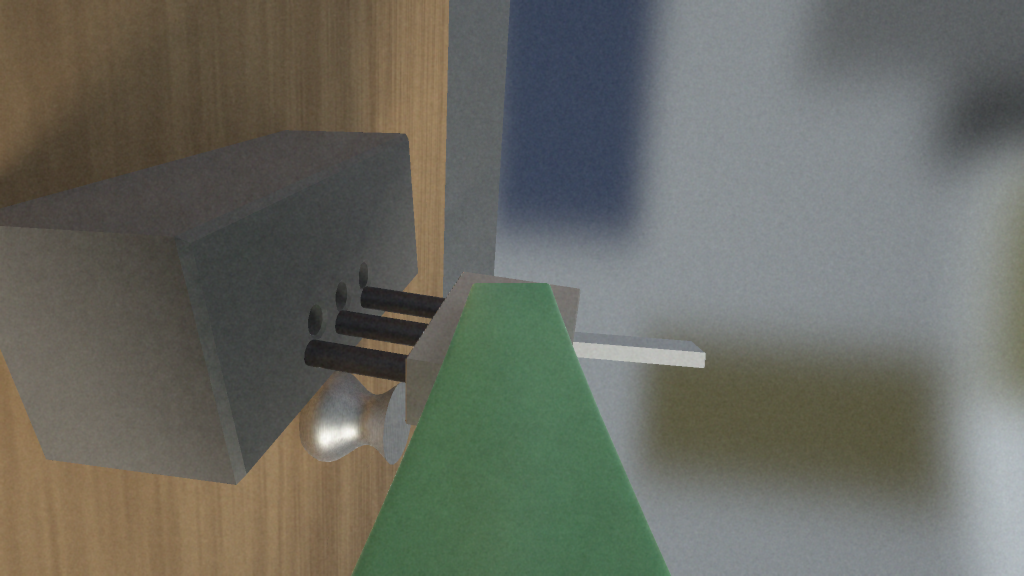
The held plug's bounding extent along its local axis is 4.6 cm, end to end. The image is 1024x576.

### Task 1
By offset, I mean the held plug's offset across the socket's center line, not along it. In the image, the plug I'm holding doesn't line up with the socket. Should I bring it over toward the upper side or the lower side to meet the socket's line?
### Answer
upper
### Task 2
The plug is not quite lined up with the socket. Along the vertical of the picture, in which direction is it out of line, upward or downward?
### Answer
Downward
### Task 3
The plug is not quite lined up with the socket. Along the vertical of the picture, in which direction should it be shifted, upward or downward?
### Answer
Upward
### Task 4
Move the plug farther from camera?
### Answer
Yes
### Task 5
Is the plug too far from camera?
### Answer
No
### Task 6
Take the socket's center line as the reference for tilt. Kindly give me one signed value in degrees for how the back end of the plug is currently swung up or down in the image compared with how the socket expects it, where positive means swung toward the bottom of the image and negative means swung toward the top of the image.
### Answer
+4°
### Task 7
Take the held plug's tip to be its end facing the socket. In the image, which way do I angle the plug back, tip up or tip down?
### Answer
Tip down
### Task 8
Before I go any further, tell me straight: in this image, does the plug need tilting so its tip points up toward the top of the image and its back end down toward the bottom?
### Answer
No
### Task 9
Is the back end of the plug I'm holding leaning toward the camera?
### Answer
No.
